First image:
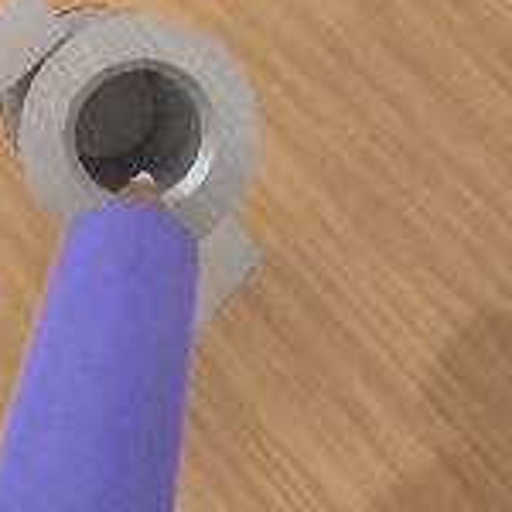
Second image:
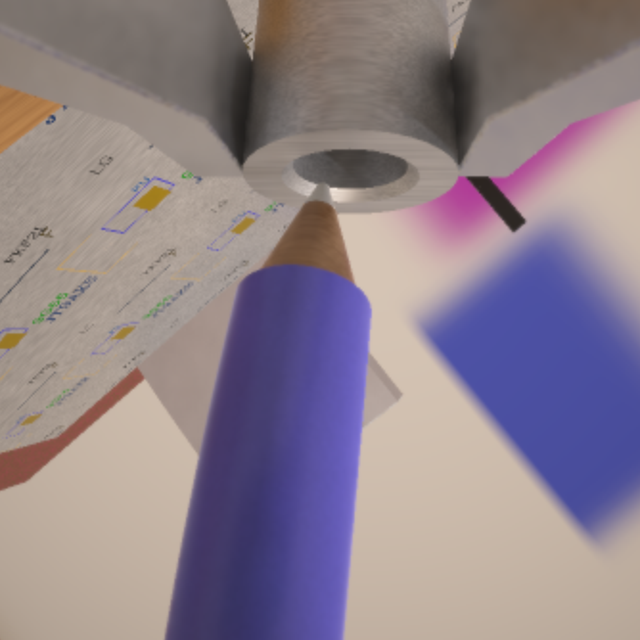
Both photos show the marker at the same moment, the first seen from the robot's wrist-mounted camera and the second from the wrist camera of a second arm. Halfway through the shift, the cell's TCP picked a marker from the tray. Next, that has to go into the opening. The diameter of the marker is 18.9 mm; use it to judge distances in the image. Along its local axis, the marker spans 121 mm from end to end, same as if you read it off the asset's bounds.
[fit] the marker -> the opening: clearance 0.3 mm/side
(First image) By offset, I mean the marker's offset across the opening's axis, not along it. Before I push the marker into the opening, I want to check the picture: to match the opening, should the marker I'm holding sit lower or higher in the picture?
higher
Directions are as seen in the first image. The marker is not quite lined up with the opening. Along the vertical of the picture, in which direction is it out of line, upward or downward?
Downward
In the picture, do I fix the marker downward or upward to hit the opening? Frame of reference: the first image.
Fix it upward in the picture.
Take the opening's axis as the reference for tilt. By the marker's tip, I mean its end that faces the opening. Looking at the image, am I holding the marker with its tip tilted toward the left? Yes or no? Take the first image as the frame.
No
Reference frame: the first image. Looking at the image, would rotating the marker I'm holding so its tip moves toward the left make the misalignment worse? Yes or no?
No
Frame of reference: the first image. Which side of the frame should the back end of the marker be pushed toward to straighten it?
Right
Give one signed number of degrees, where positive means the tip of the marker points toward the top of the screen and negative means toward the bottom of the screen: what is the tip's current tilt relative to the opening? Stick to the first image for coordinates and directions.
18
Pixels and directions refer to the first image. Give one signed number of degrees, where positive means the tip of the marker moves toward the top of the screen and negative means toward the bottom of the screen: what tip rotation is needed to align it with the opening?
-18
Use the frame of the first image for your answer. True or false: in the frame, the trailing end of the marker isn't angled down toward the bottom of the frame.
False
